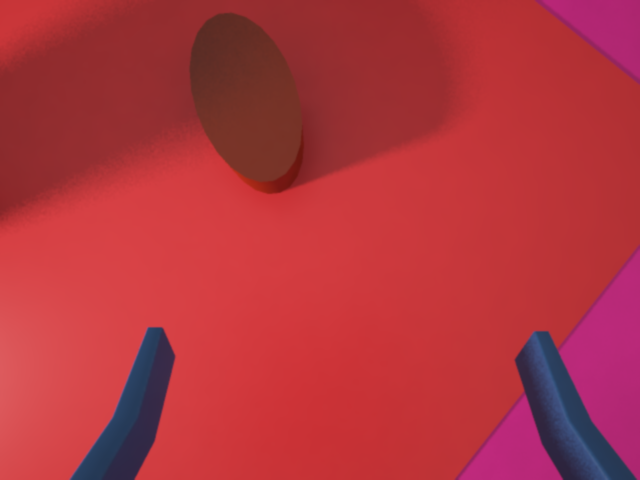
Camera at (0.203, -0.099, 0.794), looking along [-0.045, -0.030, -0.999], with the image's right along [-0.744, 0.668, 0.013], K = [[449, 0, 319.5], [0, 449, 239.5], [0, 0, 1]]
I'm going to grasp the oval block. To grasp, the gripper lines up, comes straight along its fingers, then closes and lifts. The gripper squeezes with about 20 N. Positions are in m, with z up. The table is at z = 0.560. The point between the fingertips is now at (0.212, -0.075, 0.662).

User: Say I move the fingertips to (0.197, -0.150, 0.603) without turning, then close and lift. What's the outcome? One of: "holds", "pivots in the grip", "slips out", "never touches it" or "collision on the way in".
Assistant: never touches it

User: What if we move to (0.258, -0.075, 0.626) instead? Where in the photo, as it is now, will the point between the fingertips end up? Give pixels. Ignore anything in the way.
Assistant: (246, 412)

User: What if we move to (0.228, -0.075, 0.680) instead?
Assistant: (305, 401)
